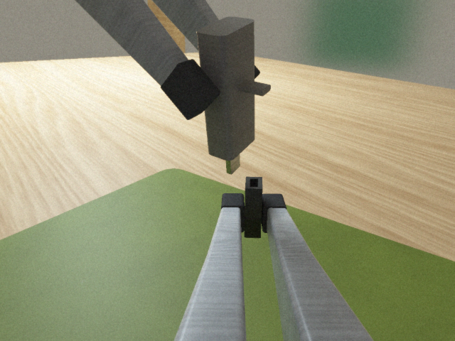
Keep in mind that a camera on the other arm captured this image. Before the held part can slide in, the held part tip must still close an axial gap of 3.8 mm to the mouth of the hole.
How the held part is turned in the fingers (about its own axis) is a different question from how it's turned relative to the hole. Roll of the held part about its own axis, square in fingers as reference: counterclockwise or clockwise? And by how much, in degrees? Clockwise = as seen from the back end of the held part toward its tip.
Hard to tell from this view: probably between 25 degrees clockwise and 4 degrees counterclockwise. A closer look or another angle would help.

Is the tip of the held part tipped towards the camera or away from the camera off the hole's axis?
away

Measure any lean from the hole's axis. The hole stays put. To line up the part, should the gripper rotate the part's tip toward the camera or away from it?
Rotate the tip 14° toward the camera.

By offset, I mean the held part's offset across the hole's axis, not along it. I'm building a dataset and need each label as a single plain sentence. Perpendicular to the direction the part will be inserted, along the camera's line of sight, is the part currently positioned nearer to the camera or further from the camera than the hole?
It is positioned further from the camera.

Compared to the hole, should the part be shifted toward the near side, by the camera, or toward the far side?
Toward the near side, 4.3 mm.

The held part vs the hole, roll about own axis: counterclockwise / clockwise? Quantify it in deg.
Hard to tell from this view: somewhere between 55 degrees clockwise and 26 degrees clockwise. I'd look again from closer, or from another side.

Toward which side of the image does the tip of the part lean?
Right

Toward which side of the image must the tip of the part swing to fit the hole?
Left

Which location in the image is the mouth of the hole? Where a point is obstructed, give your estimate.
(253, 182)

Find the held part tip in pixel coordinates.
(233, 169)

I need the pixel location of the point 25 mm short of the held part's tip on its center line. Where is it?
(230, 117)

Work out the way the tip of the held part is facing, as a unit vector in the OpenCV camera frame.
[0.05, 0.80, 0.60]

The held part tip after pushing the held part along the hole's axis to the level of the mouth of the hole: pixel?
(233, 177)

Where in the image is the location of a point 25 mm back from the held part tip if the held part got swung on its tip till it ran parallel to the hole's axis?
(233, 112)
